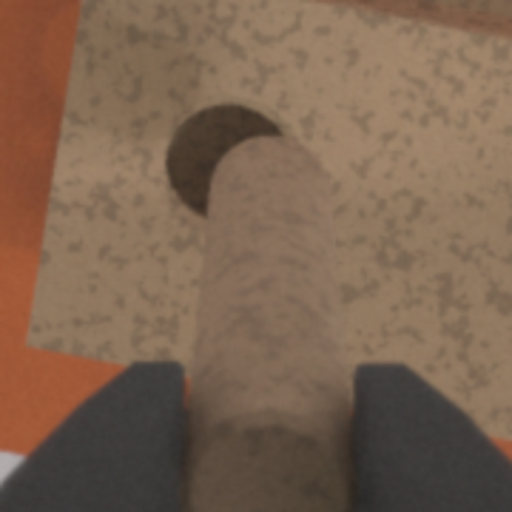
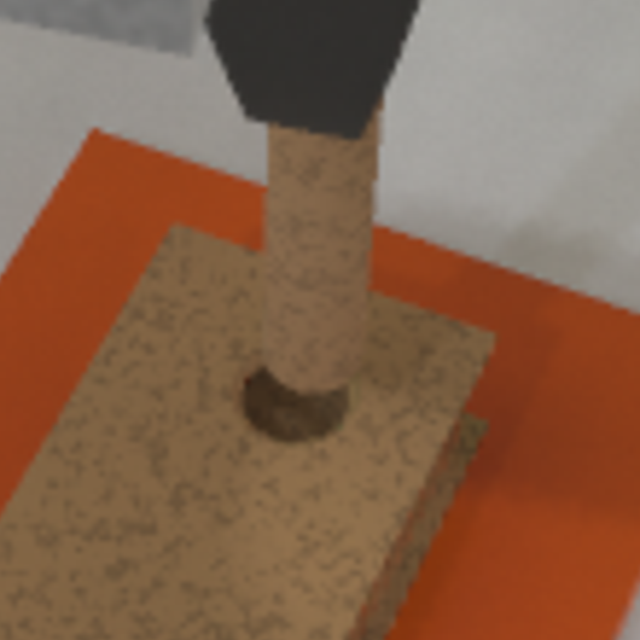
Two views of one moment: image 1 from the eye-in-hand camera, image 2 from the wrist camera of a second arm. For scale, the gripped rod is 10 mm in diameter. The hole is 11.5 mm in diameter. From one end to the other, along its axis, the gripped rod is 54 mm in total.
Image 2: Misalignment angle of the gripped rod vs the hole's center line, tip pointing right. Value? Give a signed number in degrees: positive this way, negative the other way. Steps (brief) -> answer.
Tip at [311, 354]
30 mm back along its center line: [321, 171]
If it were straight, that would be at [311, 160]
The difference has a component of 10.7 px right
At about 11.06 px/mm, that's 10.7 / 11.06 = 1.0 mm
Its tail end leans asin(1.0 / 30) = 2° that way, so its tip points left
Answer: -2
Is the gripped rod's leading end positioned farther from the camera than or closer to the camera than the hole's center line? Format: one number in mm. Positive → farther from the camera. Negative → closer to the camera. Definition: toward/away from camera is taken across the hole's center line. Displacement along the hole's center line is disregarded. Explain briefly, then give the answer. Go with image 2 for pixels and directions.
Image 2: tip at [311, 354], hole at [295, 391]
Image 1: tip at [270, 191], hole at [228, 168]
Let g be the gap along the axis, d the offset away from image 2's camera, and s the offset to the right in image 2
s ≈ 1.7 mm
In image 2 it looks 3.7 mm out along the axis: 0.57 g + 0.82 d = 3.7
In image 1 it looks 3.8 mm across the axis (right is positive): -0.92 d - 0.39 s = 3.8
Solving: g = 13.5 mm, d = -4.9 mm
Answer: -4.9
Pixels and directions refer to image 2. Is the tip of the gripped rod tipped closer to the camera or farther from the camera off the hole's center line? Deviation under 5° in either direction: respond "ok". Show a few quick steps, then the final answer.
If it were straight, the gripped rod would be seen about 36° from end-on
It's seen about 33° from end-on
Its tail end leans 36 - 33 = 3° closer to the camera, so its tip points farther from the camera
Answer: ok
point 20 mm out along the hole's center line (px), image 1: [213, 252]
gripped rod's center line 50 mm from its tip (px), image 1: [268, 463]
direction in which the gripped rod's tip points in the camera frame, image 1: [0.02, -0.33, 0.94]
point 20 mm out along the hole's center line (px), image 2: [294, 275]
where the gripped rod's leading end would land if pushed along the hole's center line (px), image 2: [312, 429]
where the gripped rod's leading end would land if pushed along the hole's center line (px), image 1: [275, 139]
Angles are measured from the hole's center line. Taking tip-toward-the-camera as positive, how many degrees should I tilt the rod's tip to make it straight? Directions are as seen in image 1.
3 degrees
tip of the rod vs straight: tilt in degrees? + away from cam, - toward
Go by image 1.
+3°
